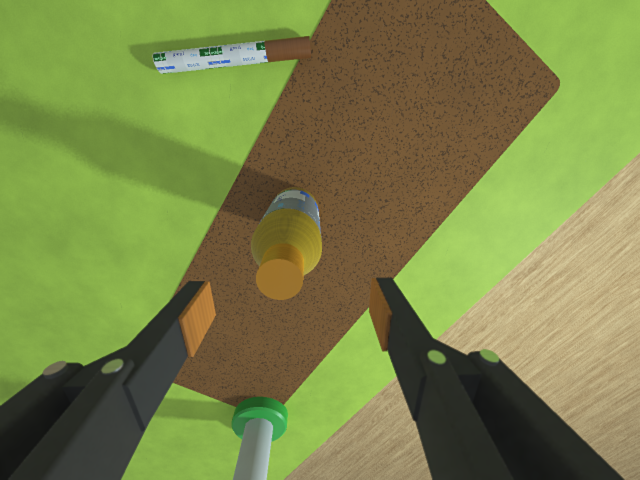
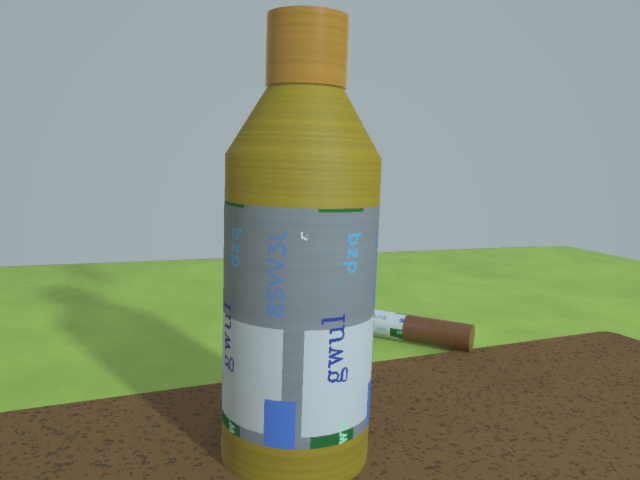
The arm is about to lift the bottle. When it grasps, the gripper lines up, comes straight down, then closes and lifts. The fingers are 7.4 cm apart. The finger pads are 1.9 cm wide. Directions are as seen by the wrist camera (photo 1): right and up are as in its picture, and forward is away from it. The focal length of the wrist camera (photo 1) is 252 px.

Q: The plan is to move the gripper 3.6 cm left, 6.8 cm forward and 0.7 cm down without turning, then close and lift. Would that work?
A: No
